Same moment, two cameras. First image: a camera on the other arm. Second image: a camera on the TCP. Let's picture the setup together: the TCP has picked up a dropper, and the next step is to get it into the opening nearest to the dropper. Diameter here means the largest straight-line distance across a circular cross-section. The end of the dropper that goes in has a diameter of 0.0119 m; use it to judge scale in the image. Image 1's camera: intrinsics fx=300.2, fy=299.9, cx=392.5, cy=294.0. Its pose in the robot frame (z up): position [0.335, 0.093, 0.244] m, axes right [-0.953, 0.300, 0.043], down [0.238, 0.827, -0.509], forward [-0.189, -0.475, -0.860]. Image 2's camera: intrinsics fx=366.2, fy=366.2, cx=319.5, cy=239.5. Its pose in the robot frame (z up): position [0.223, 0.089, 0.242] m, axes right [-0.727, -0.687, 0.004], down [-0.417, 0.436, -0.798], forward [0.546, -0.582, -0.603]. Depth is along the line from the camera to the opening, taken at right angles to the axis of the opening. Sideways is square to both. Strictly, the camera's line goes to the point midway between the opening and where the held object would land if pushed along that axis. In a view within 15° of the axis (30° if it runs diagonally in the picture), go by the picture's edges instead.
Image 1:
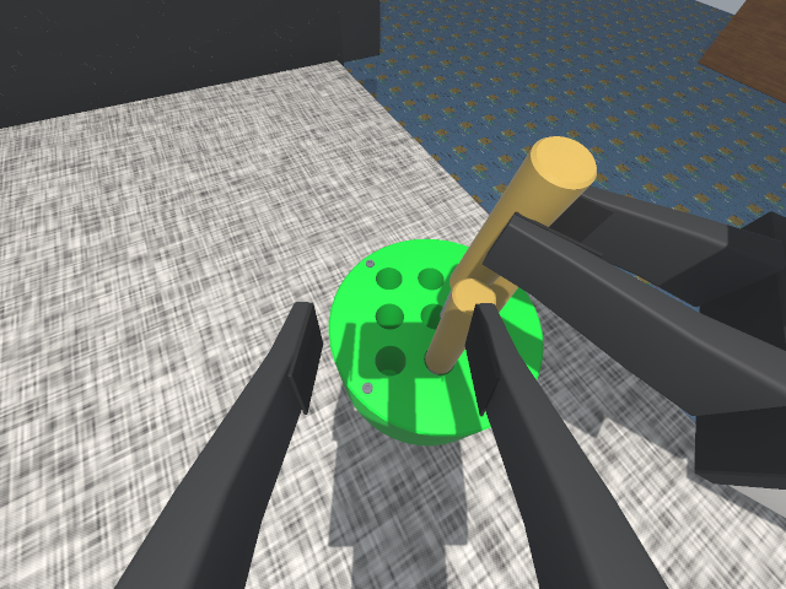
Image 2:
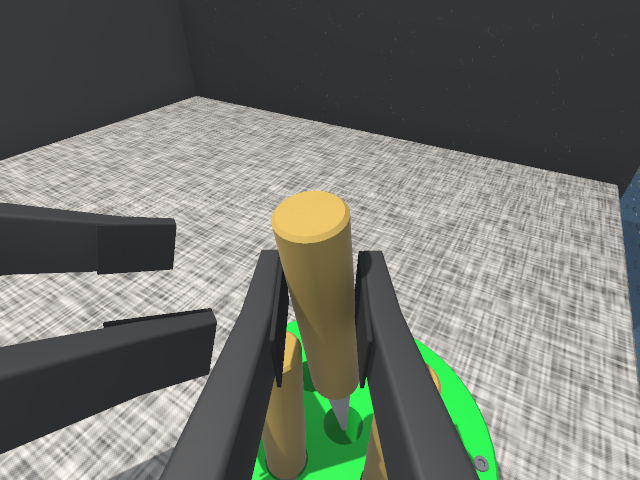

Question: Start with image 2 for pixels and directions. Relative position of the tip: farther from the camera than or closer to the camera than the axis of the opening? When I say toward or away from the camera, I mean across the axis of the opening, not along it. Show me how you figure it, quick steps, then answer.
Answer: Image 2: tip at x=343, y=427, opening at x=343, y=423
Image 1: tip at x=441, y=316, opening at x=434, y=316
Let g be the gap along the axis, d the offset away from image 2's camera, and s the offset to the right in image 2
s ≈ 0.5 mm
In image 2 it looks -1.5 mm out along the axis: 0.45 g + 0.9 d = -1.5
In image 1 it looks 3.9 mm across the axis (right is positive): -0.96 d + 0.27 s = 3.9
Solving: g = 4.5 mm, d = -3.9 mm
Final answer: closer

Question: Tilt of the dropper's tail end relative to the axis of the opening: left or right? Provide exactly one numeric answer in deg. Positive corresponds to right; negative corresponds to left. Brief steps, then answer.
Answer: Tip at x=343, y=427
50 mm back along its center line: x=336, y=378
If it were straight, that would be at x=349, y=363
The difference has a component of 12.1 px left
At about 2.69 px/mm, that's 12.1 / 2.69 = 4.5 mm
Its tail end leans asin(4.5 / 50) = 5° that way, so its tip points right
Final answer: -5

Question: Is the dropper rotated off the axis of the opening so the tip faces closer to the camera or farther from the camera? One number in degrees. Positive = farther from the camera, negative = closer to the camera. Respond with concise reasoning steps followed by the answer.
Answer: Tip at x=343, y=427
50 mm back along its center line: x=336, y=378
If it were straight, that would be at x=349, y=363
The difference has a component of 15.6 px closer to the camera
At about 2.37 px/mm, that's 15.6 / 2.37 = 6.6 mm
Its tail end leans asin(6.6 / 50) = 8° that way, so its tip points farther from the camera
Final answer: +8
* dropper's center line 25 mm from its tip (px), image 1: x=451, y=302
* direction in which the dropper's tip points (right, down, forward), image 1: [-0.09, 0.37, 0.92]
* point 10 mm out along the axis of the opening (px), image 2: x=344, y=413
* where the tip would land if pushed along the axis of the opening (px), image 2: x=343, y=432
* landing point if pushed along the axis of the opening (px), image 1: x=440, y=319
